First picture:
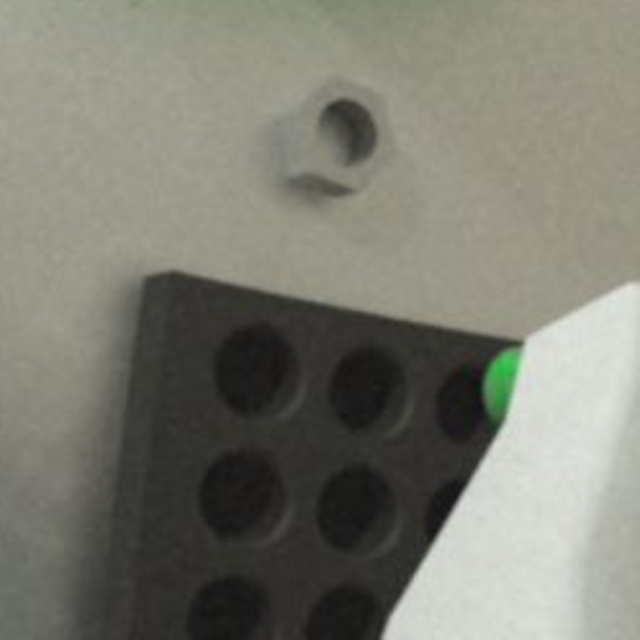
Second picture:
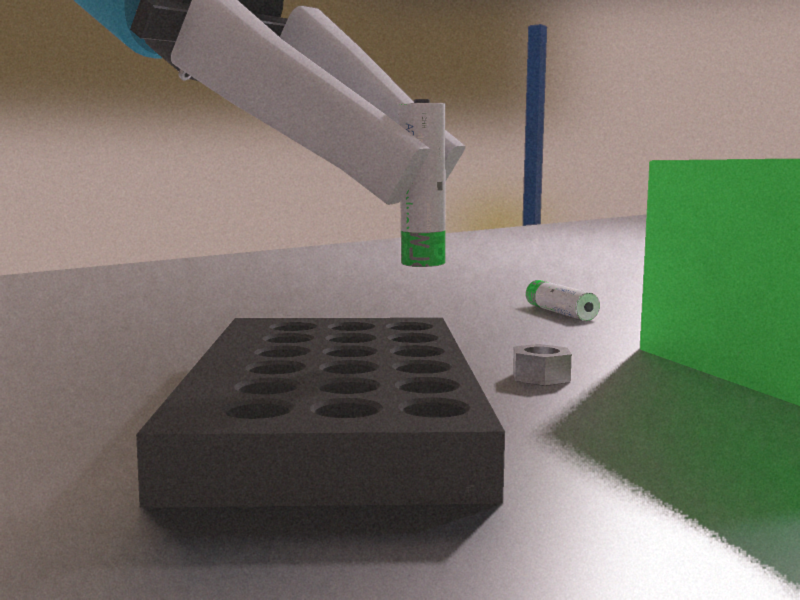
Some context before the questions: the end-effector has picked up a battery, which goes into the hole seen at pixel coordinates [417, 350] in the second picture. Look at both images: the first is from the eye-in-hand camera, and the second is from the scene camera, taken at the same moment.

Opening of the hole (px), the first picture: (474, 407)
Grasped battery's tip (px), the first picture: (518, 391)
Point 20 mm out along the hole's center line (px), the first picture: (538, 410)
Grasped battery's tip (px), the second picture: (423, 263)
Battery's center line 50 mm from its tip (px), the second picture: (421, 103)
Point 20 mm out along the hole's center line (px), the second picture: (417, 288)
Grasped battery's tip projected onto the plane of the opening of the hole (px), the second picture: (422, 345)
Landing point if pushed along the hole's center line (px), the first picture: (434, 389)
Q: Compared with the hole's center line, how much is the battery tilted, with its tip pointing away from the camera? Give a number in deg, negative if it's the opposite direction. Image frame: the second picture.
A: 3
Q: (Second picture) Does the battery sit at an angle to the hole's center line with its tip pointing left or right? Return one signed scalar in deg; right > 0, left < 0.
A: 1
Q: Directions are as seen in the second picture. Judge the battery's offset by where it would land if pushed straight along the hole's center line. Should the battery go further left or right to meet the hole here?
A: left
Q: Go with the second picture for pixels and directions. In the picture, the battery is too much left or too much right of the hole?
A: Too much right
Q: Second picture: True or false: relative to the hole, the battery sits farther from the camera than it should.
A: True
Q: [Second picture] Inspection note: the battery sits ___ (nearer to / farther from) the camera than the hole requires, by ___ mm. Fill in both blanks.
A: Farther from, 8.9 mm
